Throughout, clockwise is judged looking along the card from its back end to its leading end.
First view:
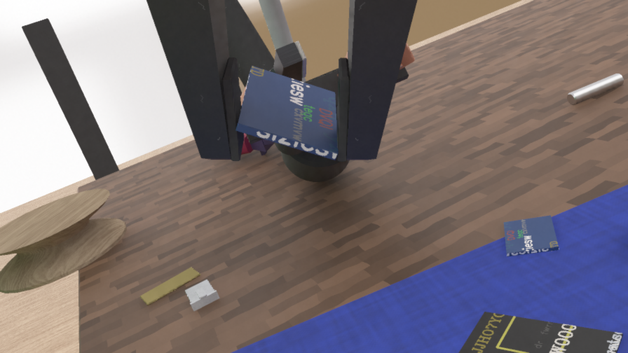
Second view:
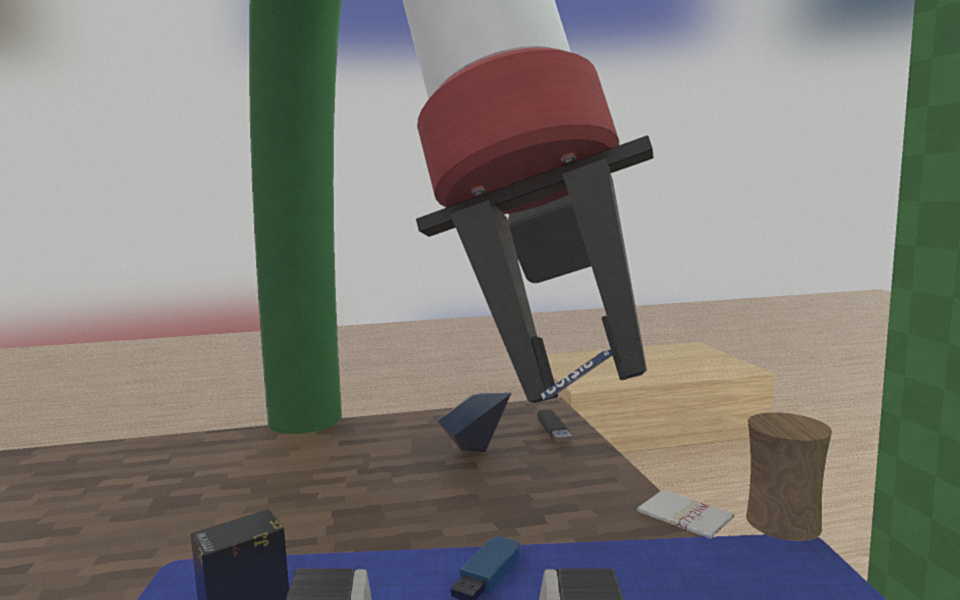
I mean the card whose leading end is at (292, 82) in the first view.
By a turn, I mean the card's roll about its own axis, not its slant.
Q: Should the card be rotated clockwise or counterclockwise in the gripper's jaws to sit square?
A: Counterclockwise

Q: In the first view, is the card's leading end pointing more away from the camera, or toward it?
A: Away
